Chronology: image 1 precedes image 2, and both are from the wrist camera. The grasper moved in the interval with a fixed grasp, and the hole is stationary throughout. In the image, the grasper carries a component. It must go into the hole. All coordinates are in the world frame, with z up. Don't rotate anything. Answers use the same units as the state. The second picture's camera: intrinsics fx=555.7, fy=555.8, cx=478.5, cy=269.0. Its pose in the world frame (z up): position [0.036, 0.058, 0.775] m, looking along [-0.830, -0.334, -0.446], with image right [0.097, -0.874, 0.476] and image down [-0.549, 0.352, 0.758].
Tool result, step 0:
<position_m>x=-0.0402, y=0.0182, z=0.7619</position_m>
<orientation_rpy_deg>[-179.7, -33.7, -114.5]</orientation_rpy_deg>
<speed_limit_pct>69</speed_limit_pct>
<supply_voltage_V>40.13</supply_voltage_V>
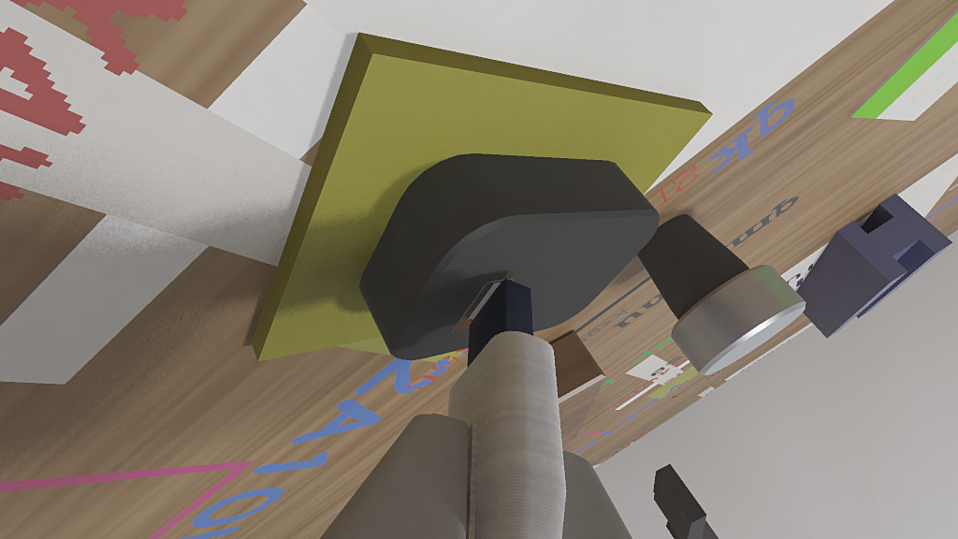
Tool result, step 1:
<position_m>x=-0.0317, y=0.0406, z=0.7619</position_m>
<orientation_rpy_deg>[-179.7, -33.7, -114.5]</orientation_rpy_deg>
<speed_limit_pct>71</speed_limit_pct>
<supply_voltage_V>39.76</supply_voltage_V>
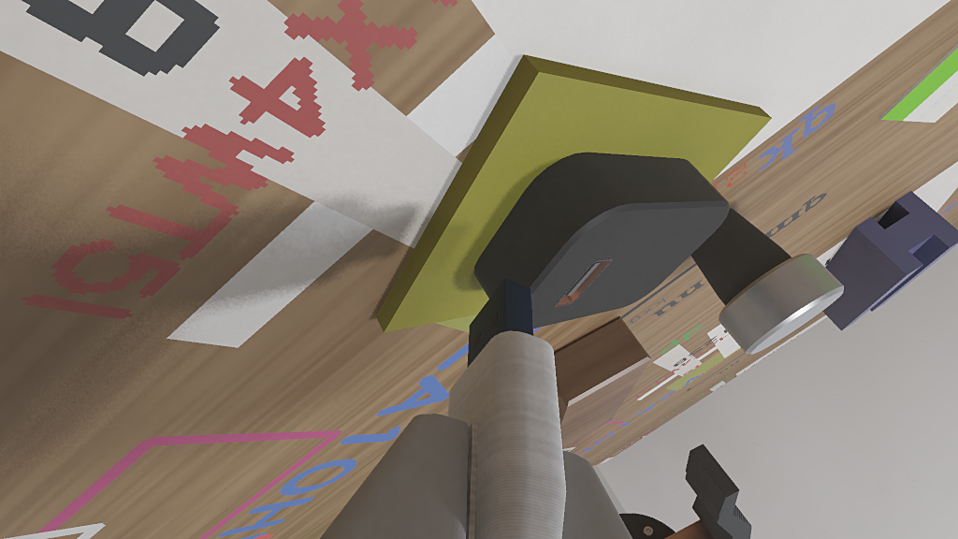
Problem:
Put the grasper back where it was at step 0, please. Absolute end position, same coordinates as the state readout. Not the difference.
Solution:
x=-0.0402, y=0.0182, z=0.7619

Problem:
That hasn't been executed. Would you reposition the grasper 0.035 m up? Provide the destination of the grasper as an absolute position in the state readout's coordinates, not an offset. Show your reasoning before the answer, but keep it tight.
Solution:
Now at x=-0.0317, y=0.0406, z=0.7619
Move by x=0.0000, y=0.0000, z=0.0350
x: -0.0317 + 0.0000 = -0.0317
y: 0.0406 + 0.0000 = 0.0406
z: 0.7619 + 0.0350 = 0.7969
Final answer: x=-0.0317, y=0.0406, z=0.7969
